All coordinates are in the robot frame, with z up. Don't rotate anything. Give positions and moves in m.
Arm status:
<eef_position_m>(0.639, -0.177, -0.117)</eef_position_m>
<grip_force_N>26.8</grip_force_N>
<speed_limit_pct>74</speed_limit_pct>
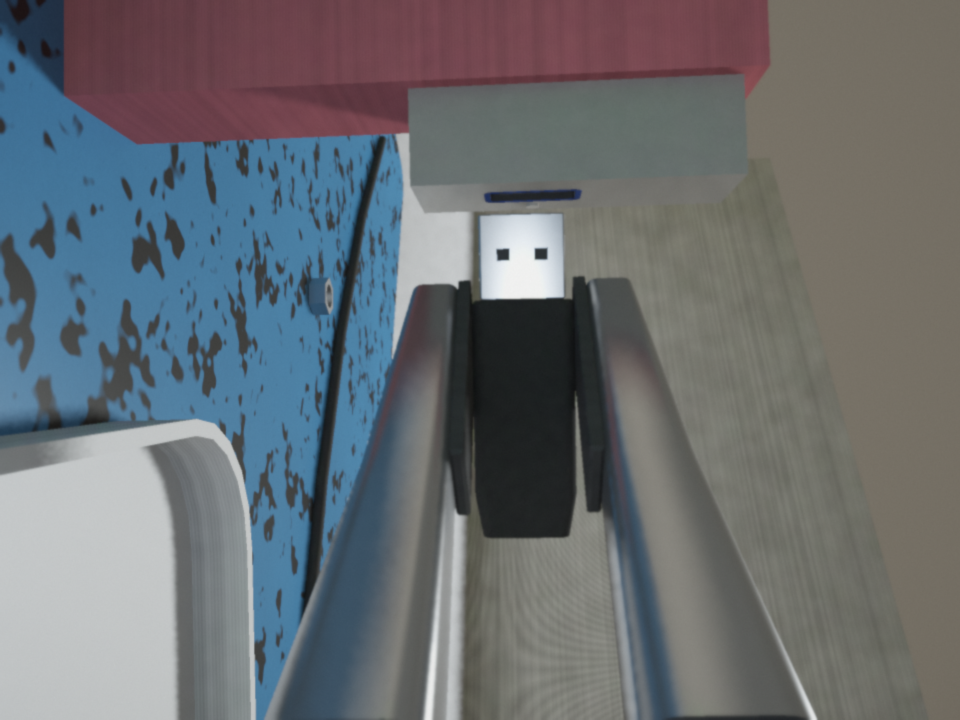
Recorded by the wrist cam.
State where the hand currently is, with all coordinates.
(0.639, -0.177, -0.117)

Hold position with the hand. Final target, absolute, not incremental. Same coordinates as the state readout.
(0.639, -0.177, -0.117)
